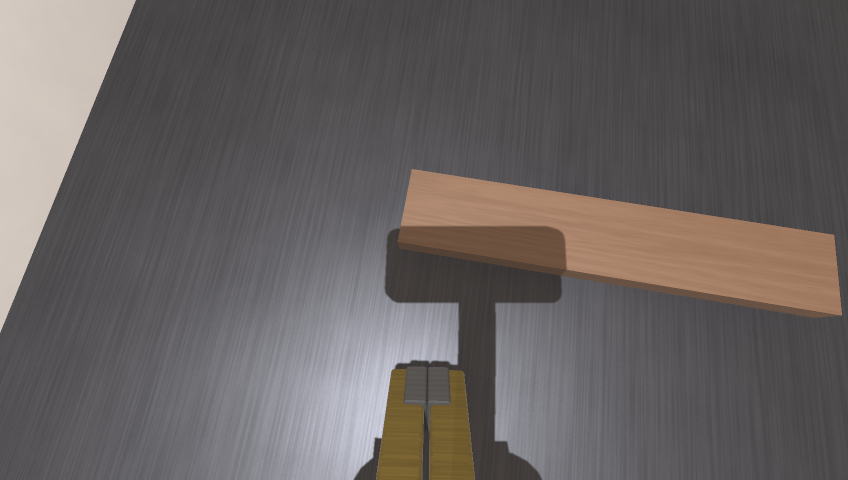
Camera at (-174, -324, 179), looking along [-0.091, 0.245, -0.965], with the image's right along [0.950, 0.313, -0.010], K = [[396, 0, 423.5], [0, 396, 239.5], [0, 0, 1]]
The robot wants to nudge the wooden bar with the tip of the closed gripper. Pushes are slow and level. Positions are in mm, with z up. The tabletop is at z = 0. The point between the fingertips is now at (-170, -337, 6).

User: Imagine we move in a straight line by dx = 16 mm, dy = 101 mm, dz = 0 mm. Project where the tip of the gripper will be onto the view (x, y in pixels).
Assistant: (526, 177)

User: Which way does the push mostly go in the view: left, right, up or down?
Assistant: up

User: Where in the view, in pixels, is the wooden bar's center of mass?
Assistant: (608, 242)

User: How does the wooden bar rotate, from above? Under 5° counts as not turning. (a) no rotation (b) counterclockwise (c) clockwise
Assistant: c

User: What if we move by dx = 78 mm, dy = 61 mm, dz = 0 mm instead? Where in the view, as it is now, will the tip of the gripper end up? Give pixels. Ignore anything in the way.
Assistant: (642, 299)
